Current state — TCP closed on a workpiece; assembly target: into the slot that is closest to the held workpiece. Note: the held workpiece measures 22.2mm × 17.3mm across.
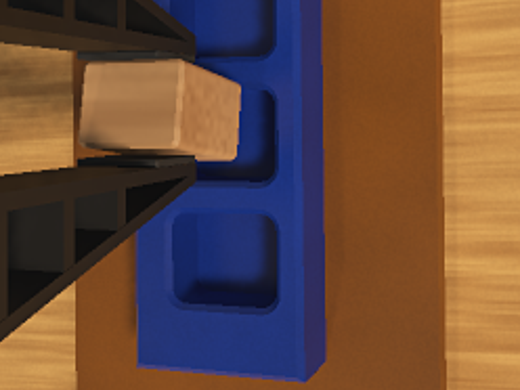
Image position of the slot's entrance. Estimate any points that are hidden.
[219, 135]
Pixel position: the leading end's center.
[195, 121]
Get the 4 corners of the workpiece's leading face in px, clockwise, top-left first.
[157, 87], [239, 86], [234, 157], [151, 155]
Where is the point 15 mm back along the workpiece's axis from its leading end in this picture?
[160, 111]
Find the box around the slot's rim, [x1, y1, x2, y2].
[167, 87, 273, 182]
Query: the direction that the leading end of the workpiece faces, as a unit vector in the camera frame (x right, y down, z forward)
[0.30, 0.15, 0.94]
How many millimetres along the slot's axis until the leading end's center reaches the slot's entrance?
5.8 mm
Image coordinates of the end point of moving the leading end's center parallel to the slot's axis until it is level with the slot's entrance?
[206, 121]
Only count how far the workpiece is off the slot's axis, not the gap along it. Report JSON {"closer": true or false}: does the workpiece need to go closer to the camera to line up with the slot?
{"closer": true}
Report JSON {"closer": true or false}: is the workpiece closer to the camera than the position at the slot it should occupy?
{"closer": false}
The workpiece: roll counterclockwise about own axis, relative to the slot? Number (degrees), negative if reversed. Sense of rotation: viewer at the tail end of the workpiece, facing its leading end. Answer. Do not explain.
-0.7
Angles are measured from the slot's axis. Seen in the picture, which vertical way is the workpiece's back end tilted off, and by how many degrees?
Up, 8.5°
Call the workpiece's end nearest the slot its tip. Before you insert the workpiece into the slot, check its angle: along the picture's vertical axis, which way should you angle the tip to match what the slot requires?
Up
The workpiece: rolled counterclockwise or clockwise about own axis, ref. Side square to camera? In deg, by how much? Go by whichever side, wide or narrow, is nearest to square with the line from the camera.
13.7° counterclockwise
